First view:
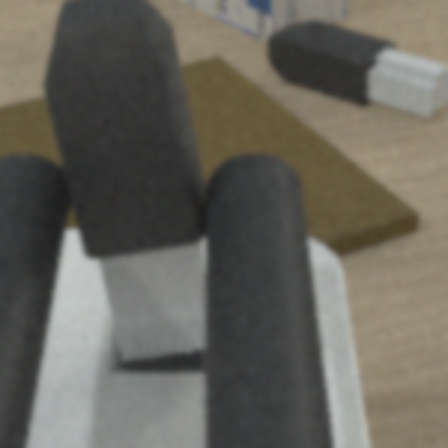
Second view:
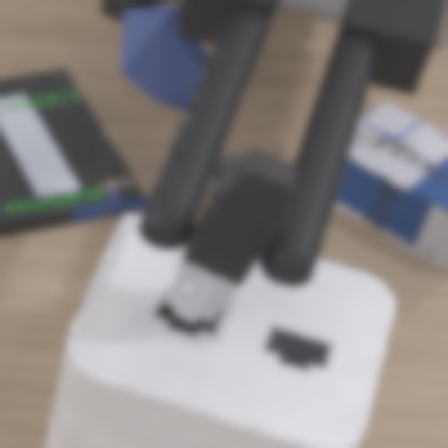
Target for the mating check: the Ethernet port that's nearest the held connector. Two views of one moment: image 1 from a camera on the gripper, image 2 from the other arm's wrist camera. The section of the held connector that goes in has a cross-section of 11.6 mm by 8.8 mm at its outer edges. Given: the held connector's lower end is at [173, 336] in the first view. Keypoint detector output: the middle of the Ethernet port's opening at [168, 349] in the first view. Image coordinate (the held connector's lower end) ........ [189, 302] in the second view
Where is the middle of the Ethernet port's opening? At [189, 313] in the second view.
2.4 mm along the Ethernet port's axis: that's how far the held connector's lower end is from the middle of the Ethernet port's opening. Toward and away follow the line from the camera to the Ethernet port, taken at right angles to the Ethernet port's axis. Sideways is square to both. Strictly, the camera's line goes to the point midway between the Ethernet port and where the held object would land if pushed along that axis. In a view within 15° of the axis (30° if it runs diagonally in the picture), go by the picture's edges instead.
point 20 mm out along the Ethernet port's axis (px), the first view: [167, 199]
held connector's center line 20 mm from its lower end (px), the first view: [139, 187]
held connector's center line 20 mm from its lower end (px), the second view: [226, 242]
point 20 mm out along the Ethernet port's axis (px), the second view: [208, 248]
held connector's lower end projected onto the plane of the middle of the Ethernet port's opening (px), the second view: [187, 309]
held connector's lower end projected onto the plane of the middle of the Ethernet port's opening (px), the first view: [173, 354]

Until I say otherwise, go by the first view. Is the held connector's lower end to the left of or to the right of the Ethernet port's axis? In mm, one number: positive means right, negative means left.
0.5

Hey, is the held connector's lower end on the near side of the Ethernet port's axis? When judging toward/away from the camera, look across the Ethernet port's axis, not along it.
yes

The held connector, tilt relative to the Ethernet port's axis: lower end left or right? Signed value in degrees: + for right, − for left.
11

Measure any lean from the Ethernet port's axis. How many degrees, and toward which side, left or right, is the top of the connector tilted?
11 degrees, left

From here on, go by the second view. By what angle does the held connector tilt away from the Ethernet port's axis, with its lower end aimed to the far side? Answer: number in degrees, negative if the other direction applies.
0
